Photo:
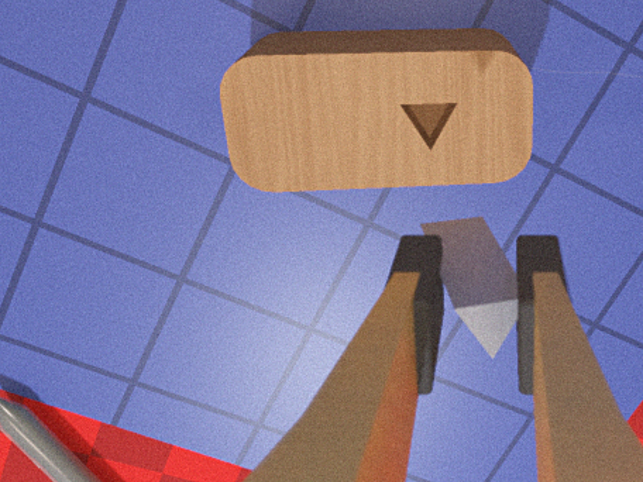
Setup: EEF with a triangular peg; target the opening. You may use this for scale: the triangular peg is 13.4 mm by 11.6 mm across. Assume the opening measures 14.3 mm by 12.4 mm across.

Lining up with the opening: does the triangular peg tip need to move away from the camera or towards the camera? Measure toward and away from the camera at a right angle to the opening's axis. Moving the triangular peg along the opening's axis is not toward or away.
Towards
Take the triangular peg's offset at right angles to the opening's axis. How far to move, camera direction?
15.1 mm toward the camera.
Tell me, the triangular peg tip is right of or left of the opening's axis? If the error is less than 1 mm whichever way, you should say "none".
Right
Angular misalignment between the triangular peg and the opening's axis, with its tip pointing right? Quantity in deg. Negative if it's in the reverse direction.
-9
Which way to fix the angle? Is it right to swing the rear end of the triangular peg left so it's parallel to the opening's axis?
Yes
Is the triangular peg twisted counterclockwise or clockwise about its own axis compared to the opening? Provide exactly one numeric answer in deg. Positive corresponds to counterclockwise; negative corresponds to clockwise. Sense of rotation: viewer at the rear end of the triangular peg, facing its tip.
0
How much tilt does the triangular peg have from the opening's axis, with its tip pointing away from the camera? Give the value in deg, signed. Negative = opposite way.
-3
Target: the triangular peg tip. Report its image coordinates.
[451, 236]
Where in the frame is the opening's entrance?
[429, 119]
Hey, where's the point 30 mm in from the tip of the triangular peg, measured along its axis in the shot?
[488, 314]
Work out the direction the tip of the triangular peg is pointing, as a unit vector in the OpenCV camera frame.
[-0.28, -0.40, 0.87]
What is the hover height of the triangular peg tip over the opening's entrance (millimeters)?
36.6 mm
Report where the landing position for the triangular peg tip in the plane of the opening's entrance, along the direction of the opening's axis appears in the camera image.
[444, 174]
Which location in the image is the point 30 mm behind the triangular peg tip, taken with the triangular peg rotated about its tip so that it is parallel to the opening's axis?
[460, 311]
